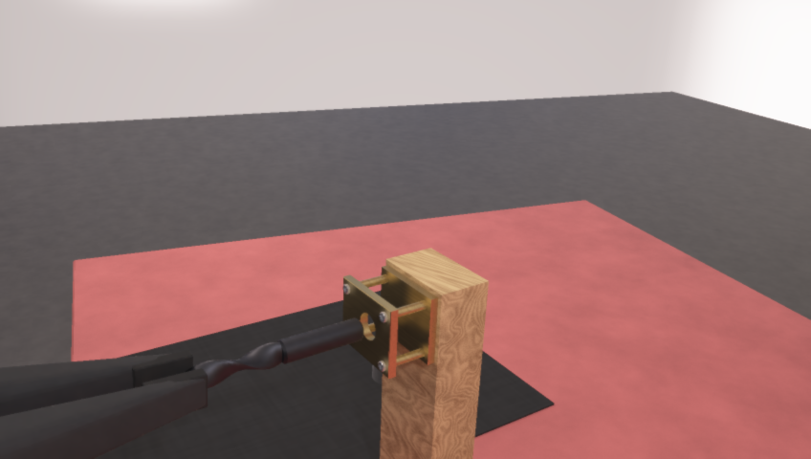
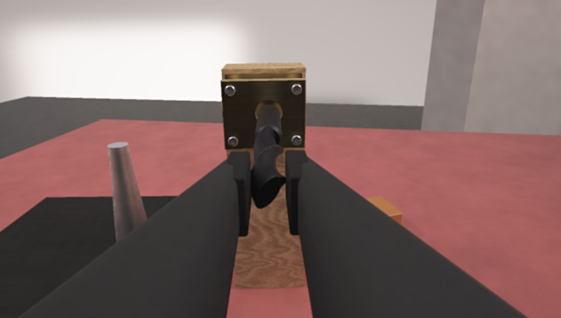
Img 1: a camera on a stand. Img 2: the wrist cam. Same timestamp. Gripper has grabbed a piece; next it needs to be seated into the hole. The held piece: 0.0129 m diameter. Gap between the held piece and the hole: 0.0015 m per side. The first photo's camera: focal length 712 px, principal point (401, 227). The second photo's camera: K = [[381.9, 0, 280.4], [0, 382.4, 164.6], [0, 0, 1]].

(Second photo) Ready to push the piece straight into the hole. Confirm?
Yes. It's lined up and straight, so slide it straight in.
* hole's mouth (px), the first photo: (367, 326)
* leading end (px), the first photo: (359, 328)
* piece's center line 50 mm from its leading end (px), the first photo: (276, 353)
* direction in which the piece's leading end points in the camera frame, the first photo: [0.82, -0.18, 0.54]
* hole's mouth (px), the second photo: (268, 113)
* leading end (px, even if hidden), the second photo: (268, 115)
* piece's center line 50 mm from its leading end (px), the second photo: (268, 140)
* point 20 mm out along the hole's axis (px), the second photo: (268, 121)
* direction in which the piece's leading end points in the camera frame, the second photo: [-0.03, -0.35, 0.93]
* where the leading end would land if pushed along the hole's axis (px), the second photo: (268, 112)
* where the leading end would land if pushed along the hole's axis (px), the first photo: (367, 326)
